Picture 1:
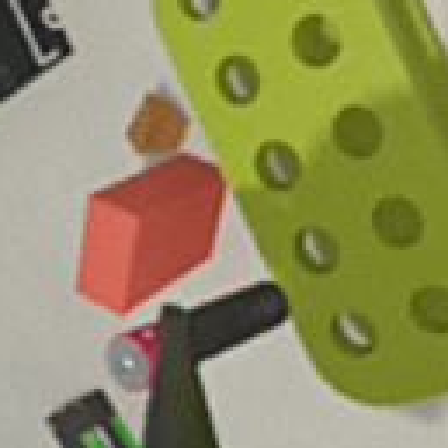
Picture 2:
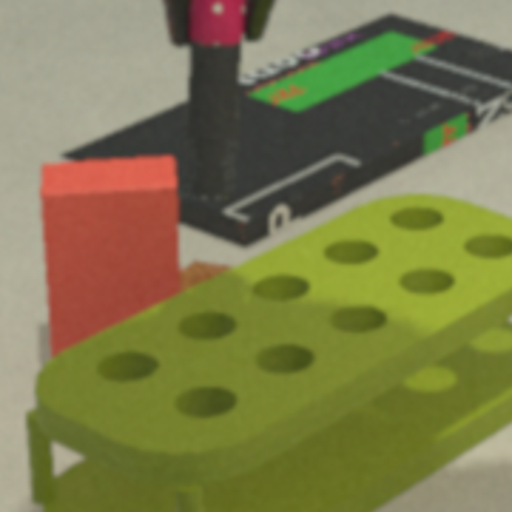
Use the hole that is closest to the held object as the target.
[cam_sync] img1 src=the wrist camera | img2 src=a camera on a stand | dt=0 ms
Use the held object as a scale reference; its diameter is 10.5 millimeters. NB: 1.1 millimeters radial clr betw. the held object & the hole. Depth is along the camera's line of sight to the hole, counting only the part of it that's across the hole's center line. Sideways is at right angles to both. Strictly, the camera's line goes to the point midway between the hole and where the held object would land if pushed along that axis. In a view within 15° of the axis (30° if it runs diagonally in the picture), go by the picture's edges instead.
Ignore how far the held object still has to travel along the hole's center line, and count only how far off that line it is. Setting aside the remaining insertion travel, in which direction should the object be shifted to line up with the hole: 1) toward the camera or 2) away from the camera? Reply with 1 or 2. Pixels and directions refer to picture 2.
2
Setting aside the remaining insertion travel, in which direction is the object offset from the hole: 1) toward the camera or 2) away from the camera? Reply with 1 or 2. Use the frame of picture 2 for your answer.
1
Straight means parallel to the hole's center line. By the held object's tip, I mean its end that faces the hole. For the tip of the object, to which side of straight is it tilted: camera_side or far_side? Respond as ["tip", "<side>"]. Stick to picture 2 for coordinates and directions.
["tip", "camera_side"]
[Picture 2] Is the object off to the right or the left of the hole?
It's off to the right.
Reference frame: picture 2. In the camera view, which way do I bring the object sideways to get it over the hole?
To the left
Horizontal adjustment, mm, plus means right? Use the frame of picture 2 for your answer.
-1.4 mm
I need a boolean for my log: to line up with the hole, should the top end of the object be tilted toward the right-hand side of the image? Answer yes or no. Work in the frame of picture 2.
no
